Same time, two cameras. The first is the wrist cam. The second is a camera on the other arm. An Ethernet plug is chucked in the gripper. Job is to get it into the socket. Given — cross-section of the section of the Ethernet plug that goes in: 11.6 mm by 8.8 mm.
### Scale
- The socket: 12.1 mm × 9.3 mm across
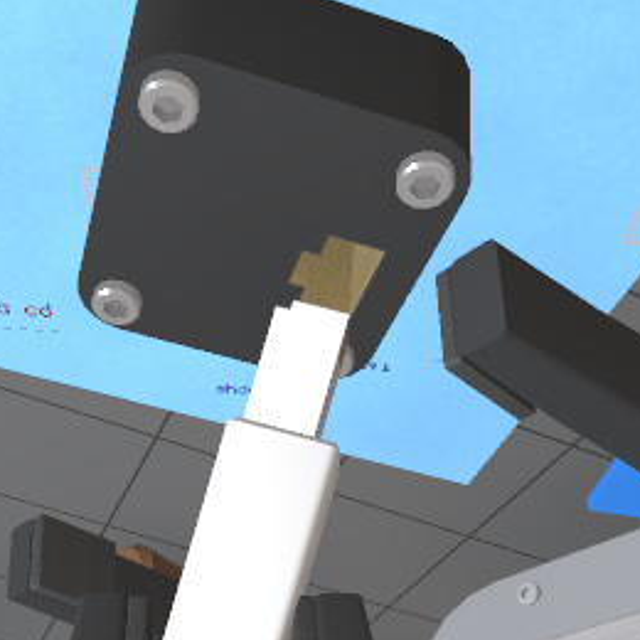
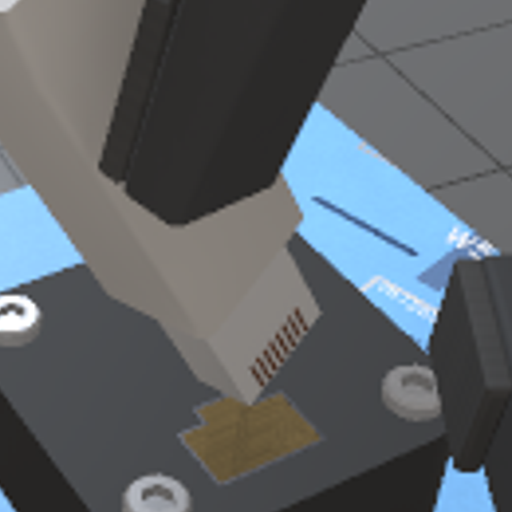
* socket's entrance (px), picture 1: [339, 279]
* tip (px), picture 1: [321, 323]
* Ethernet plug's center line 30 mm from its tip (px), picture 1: [251, 565]
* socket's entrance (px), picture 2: [251, 437]
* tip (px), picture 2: [260, 348]
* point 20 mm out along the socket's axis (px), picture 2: [272, 286]
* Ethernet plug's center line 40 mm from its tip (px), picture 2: [89, 66]
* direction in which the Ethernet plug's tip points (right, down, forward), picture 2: [0.43, 0.56, 0.71]
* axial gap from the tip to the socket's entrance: 9.6 mm
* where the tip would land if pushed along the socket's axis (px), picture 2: [250, 416]
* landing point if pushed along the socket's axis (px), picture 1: [326, 264]

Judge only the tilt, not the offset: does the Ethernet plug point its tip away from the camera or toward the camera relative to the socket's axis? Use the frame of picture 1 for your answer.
toward

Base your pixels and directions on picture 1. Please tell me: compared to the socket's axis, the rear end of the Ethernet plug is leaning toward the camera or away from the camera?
away

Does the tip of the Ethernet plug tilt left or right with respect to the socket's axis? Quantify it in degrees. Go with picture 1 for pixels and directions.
right, 12°

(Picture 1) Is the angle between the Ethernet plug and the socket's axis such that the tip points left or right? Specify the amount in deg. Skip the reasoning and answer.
right, 12°

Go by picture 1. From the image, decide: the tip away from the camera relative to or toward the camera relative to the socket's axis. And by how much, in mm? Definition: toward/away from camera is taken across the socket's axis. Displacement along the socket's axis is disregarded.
toward, 2.2 mm

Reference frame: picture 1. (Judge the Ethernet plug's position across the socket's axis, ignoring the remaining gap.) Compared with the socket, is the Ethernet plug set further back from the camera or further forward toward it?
Further forward

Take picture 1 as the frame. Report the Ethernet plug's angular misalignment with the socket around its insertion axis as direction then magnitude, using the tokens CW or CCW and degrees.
CCW 16

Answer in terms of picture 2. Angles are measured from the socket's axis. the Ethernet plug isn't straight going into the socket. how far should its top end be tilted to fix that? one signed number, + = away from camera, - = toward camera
+15°

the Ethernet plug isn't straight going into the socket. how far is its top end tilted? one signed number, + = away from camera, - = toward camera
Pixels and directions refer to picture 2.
-15°
